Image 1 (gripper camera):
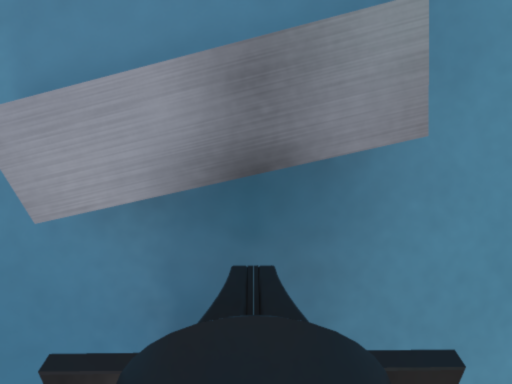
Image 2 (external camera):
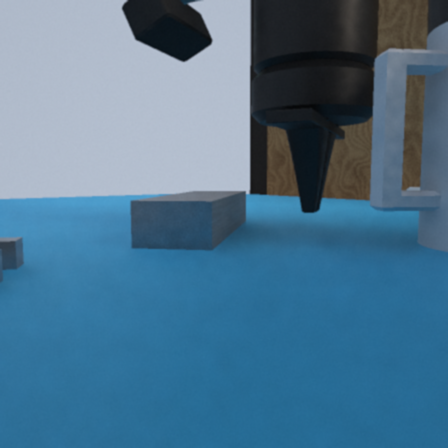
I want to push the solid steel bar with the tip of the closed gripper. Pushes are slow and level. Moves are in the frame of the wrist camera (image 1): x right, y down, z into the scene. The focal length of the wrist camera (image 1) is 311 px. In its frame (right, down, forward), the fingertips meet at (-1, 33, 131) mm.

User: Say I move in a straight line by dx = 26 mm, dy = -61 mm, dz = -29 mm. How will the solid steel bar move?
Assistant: It slides, and turns counterclockwise by about 15° (seen from above).

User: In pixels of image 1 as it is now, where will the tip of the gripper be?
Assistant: (332, 106)

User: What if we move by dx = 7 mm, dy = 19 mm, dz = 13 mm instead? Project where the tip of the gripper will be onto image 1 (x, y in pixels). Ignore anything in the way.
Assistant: (267, 306)

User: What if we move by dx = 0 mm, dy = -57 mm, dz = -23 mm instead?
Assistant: (252, 123)
